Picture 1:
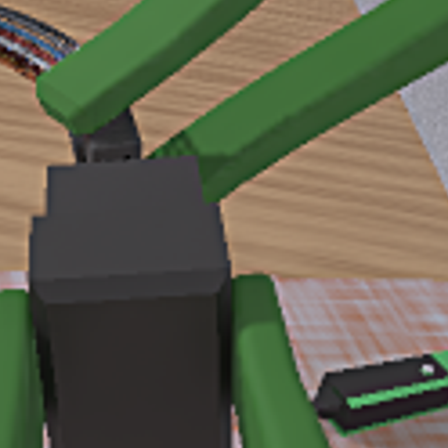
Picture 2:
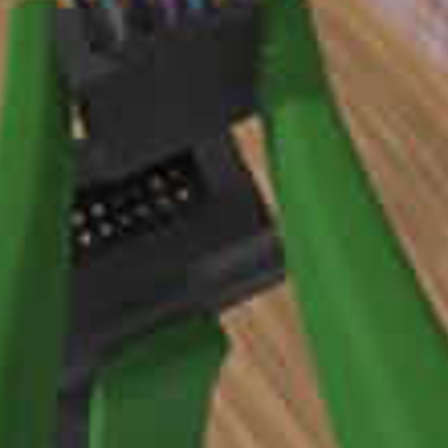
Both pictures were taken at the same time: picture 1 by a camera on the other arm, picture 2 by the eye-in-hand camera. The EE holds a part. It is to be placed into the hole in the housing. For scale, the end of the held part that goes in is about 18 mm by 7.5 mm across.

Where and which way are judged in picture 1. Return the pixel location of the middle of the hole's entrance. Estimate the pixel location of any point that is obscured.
[127, 251]

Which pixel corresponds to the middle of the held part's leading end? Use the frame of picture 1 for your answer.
[120, 195]

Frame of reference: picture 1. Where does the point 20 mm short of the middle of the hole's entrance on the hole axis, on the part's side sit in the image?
[121, 159]

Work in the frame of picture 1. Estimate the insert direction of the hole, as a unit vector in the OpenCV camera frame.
[0.01, 0.48, -0.88]

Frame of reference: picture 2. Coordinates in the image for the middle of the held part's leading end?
[171, 119]

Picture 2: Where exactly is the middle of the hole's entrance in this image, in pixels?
[130, 202]

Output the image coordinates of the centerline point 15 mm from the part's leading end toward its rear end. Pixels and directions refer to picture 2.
[159, 46]

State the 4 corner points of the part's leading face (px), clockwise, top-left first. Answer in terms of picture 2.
[79, 123], [232, 56], [263, 114], [105, 185]

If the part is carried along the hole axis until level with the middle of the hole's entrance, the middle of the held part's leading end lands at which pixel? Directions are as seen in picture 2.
[174, 177]

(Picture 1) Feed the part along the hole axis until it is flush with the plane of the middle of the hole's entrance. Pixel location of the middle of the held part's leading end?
[126, 285]

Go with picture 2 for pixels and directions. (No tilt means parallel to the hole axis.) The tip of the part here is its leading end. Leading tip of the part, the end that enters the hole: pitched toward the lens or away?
Toward the lens

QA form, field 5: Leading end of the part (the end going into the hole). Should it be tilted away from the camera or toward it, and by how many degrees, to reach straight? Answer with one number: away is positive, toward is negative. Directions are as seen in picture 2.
7°

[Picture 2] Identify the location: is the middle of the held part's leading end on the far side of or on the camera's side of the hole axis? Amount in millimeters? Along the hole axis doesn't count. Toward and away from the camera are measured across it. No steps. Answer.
2.2 mm to the far side

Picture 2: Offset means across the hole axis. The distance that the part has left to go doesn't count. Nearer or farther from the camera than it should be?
farther

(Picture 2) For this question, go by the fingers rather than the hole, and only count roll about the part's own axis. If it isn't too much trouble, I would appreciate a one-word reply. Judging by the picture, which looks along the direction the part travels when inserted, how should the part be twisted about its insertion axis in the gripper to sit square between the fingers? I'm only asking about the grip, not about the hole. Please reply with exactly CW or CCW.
CW

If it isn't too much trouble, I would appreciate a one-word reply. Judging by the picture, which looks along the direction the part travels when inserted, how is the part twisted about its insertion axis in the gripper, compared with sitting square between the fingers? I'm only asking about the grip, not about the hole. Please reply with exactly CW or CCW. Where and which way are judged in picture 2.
CCW

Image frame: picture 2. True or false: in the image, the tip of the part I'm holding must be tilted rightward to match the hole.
False

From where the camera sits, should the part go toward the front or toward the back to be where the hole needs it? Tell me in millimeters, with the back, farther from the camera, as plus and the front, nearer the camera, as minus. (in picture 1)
-5.9 mm

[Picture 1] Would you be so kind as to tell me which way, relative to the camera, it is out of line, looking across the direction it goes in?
Away from the camera
